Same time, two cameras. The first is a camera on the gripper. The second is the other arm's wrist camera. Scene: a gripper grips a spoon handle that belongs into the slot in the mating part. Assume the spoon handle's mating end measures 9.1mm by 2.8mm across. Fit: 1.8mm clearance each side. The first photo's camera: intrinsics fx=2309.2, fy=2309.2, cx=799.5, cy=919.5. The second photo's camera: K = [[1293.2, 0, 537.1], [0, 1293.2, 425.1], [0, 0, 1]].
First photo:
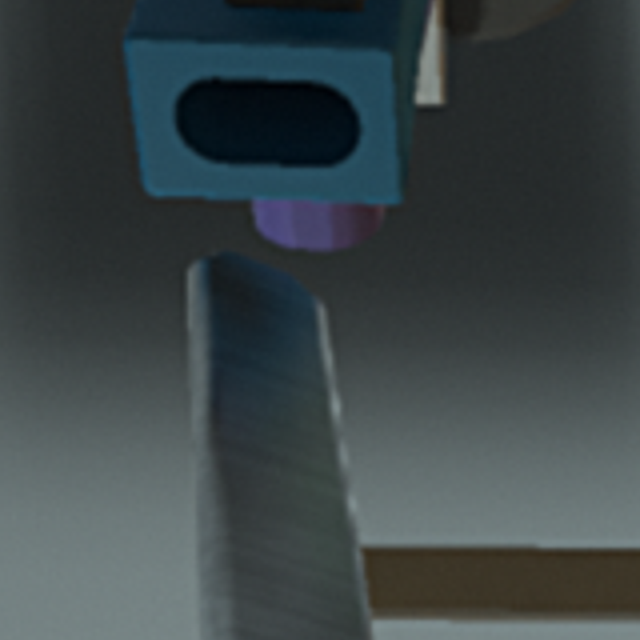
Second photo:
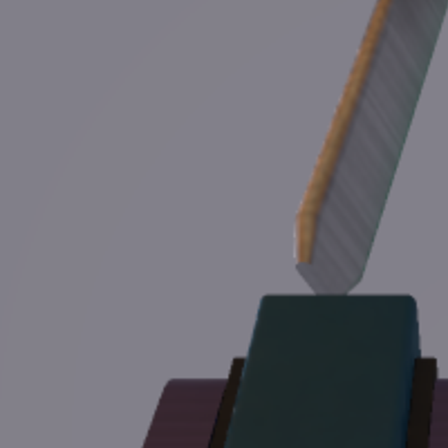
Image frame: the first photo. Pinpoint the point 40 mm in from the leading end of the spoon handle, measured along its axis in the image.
(282, 567)
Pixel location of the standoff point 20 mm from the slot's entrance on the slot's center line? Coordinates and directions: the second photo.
(373, 233)
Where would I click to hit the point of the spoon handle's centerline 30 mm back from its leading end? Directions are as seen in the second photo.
(390, 69)
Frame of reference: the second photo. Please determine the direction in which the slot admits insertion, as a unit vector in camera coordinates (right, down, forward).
[0.00, 0.69, -0.72]
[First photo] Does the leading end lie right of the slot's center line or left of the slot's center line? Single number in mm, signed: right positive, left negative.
1.1
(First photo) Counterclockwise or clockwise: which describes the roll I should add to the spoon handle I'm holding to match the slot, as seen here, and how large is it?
Counterclockwise, 24°.
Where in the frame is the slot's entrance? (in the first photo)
(267, 123)
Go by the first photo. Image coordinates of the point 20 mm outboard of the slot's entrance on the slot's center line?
(235, 276)
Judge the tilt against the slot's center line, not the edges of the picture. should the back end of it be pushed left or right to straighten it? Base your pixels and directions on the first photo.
left
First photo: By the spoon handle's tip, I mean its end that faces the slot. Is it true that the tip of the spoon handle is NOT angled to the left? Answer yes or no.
no
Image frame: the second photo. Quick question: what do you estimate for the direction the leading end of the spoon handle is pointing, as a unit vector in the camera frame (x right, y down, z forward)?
[-0.14, 0.79, -0.60]
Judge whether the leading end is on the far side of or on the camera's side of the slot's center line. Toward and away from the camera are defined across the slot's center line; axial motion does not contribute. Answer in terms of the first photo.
far side
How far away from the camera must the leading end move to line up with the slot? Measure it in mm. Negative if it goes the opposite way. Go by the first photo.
-4.0
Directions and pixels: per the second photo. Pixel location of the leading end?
(317, 283)
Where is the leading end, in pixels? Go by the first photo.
(255, 273)
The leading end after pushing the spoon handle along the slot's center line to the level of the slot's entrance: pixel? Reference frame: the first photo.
(273, 179)
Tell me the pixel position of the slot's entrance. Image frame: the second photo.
(350, 380)
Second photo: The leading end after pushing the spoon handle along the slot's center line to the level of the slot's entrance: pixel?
(297, 380)
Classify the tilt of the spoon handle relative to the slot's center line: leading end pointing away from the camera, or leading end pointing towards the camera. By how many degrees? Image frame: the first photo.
away, 10 deg
